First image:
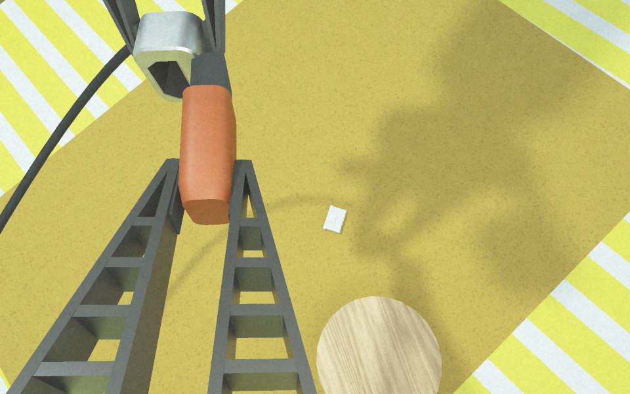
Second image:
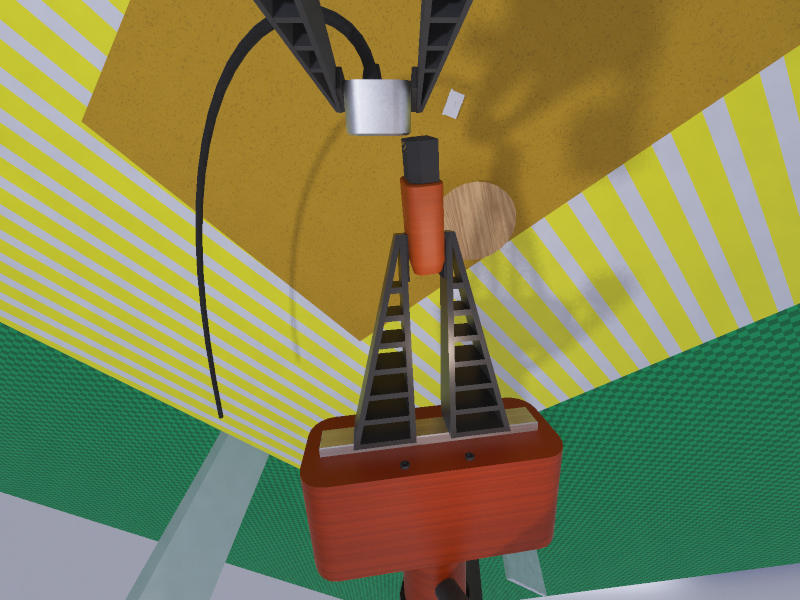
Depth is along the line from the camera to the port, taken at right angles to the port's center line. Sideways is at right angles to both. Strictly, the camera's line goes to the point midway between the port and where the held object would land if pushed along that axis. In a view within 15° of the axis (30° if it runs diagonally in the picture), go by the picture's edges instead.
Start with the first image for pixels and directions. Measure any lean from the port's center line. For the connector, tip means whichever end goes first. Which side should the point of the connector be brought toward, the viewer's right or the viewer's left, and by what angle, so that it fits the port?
The viewer's right, 4.5°

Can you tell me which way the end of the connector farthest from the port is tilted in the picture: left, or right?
Right

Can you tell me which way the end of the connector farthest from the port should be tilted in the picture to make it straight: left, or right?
Left

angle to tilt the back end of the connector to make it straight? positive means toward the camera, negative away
-2.3°

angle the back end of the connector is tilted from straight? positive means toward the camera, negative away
+2.3°

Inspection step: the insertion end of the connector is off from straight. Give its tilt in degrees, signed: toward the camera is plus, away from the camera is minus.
-2.3°

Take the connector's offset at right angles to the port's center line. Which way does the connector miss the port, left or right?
right

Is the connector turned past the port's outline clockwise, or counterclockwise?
clockwise

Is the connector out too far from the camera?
No
